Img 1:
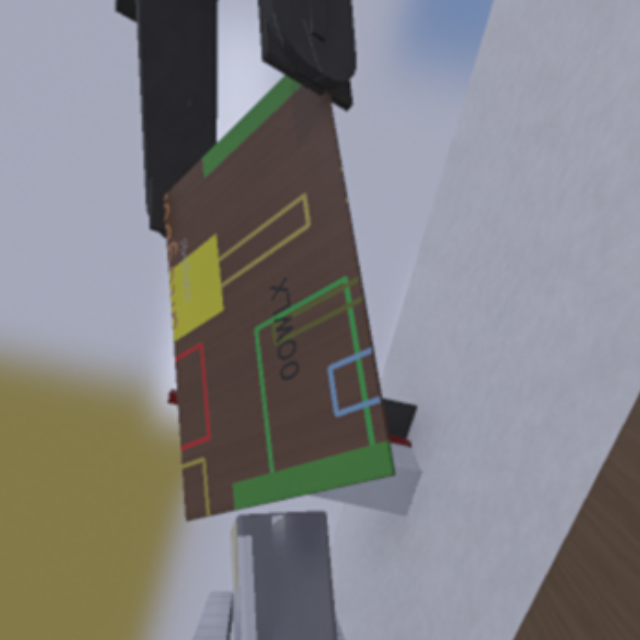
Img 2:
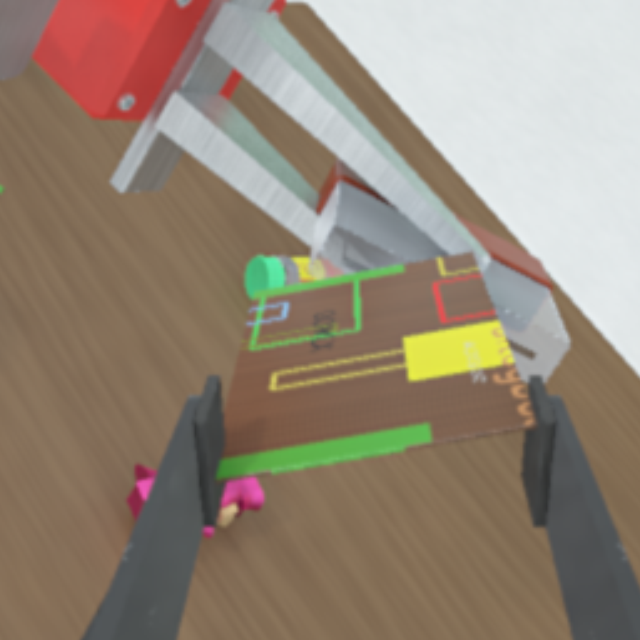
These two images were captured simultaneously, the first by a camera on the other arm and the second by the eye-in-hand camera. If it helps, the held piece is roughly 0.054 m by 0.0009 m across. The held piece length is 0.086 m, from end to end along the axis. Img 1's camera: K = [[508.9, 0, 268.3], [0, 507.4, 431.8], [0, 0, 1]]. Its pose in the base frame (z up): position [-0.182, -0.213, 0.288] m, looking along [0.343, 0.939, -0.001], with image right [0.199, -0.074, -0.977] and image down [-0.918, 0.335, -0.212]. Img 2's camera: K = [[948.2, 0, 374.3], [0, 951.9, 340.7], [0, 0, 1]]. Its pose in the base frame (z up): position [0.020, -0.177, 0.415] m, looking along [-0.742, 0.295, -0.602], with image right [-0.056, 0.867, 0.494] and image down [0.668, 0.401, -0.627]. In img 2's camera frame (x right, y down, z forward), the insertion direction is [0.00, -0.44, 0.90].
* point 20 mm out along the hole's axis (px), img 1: (259, 443)
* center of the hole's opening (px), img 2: (441, 310)

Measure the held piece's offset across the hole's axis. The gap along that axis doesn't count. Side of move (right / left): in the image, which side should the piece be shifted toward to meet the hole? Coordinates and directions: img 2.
Right
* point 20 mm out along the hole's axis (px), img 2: (447, 345)

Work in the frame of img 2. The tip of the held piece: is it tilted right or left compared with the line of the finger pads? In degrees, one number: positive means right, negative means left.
-1
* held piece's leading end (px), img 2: (363, 273)
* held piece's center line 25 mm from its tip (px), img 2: (364, 311)
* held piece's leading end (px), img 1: (271, 502)

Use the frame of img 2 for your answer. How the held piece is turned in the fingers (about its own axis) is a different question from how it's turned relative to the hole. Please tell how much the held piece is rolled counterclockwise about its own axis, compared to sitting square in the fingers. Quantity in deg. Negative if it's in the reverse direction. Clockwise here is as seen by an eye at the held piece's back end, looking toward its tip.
11

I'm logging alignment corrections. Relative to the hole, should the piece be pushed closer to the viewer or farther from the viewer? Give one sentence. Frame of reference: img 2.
It should be pushed farther from the viewer.
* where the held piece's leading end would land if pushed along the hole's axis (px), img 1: (272, 518)
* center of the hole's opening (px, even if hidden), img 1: (264, 527)

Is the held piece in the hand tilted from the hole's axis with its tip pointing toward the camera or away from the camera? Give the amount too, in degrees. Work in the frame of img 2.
2 degrees away

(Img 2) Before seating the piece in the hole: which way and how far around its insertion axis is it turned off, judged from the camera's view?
counterclockwise 39°

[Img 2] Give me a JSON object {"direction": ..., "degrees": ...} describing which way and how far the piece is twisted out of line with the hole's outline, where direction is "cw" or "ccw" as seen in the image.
{"direction": "ccw", "degrees": 39}
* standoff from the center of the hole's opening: 3 mm

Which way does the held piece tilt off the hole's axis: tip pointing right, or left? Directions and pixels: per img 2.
left

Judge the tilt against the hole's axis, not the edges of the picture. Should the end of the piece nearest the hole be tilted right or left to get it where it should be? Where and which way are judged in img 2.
right
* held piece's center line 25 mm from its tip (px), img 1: (257, 379)
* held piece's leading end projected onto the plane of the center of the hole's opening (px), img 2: (363, 268)

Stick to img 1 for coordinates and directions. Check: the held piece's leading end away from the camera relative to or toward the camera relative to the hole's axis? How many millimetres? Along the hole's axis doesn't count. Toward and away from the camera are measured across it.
23 mm toward
